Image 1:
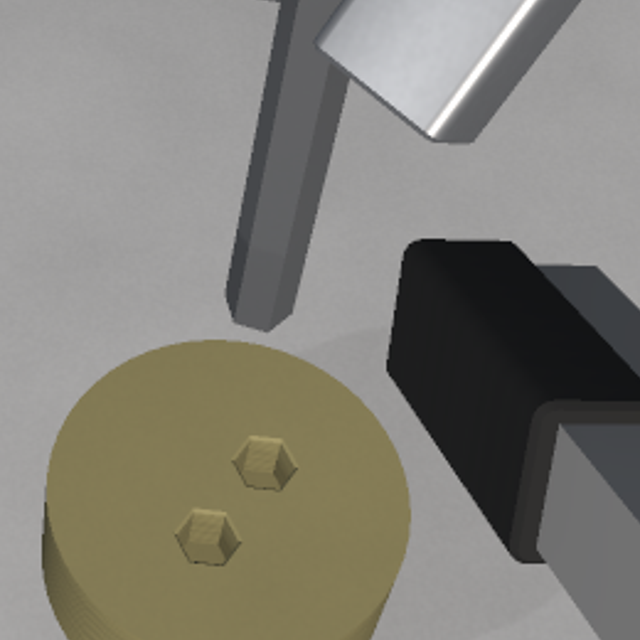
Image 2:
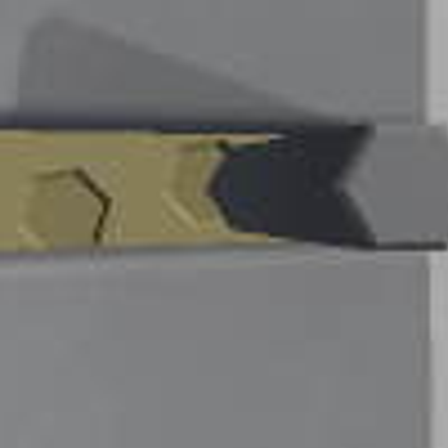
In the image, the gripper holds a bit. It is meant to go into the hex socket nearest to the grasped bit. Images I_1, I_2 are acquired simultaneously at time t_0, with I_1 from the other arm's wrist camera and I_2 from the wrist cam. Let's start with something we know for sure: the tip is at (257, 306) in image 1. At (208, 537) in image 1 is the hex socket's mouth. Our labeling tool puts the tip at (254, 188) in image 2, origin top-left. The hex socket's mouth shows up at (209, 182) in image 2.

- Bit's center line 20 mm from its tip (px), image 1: (283, 189)
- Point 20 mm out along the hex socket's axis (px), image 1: (226, 457)
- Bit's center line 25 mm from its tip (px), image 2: (290, 188)
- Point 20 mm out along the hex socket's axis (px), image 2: (228, 181)
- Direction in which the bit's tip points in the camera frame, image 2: [-0.33, -0.01, 0.95]
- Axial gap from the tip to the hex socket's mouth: 50 mm
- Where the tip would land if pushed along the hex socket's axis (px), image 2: (203, 190)
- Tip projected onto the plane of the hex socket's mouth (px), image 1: (207, 530)
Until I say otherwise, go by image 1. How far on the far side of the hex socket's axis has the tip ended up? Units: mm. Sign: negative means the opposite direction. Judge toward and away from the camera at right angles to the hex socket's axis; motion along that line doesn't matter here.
+1
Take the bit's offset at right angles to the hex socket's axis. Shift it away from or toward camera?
Toward
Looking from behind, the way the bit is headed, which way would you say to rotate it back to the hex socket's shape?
Counterclockwise.
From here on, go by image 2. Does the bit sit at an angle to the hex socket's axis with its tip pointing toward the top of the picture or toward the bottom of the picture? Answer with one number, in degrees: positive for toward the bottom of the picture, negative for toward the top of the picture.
-0.2
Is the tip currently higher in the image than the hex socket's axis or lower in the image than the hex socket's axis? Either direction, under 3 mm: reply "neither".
neither
